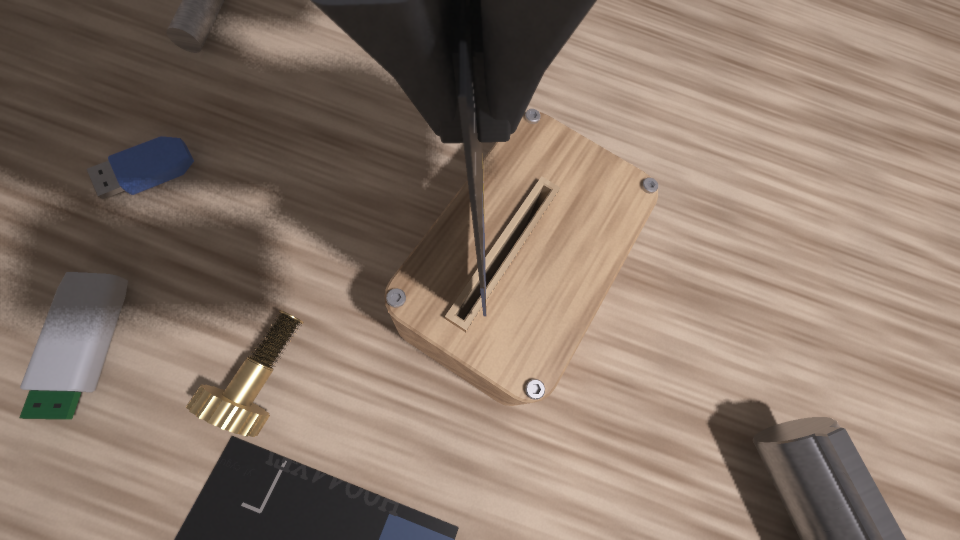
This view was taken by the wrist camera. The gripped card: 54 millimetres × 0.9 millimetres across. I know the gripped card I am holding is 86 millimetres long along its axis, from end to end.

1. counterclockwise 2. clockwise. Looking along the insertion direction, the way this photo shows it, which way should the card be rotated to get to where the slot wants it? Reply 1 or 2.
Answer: 2
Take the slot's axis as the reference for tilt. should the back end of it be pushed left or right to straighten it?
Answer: right
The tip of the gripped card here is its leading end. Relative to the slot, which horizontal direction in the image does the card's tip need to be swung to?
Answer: Left
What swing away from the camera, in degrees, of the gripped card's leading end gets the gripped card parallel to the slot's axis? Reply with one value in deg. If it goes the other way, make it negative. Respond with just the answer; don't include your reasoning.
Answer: 1
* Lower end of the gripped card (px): (483, 234)
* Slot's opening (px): (506, 247)
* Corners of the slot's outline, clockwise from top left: (543, 184), (551, 188), (464, 320), (455, 314)
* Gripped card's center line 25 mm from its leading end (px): (480, 191)
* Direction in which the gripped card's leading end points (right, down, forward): [0.02, 0.39, 0.92]
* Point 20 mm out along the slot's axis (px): (517, 221)
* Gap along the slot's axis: 0.6 cm
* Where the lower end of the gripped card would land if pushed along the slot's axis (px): (481, 241)
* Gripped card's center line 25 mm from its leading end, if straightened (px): (492, 196)
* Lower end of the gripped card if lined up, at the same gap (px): (509, 240)
